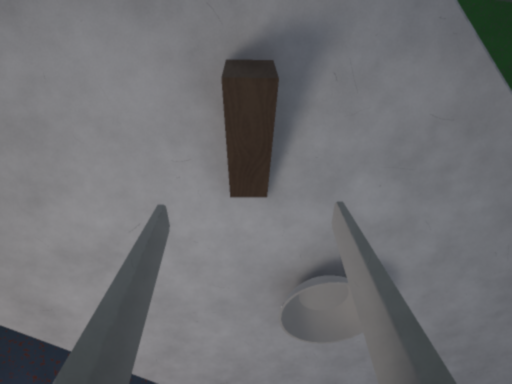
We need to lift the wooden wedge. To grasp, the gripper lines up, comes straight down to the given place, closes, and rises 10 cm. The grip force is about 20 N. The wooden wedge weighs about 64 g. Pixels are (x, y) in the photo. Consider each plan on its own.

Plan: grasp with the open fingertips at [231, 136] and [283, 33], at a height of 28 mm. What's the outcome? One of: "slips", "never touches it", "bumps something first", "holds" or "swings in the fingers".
bumps something first

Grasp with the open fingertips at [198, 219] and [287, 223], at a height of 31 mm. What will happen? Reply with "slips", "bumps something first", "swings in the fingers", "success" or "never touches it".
never touches it

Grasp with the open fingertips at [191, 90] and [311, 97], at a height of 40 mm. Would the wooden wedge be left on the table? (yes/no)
no

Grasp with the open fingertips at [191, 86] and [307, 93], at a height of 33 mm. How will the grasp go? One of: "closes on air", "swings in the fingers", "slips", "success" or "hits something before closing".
success

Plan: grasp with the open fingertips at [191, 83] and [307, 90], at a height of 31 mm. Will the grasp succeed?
Yes

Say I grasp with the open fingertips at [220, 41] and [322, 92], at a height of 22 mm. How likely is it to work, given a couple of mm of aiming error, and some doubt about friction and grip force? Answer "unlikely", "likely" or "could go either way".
unlikely

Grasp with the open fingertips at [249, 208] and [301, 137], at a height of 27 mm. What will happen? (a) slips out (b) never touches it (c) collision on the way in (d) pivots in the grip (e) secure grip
b

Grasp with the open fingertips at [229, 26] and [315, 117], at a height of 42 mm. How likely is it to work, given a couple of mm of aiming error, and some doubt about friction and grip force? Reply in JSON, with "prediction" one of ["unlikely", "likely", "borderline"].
{"prediction": "unlikely"}

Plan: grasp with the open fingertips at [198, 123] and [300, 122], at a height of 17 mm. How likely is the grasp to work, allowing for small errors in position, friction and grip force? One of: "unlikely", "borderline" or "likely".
likely

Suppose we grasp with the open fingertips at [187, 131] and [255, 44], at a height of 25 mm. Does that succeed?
No

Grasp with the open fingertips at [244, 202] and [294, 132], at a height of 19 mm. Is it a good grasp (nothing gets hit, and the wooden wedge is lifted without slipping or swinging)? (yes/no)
no
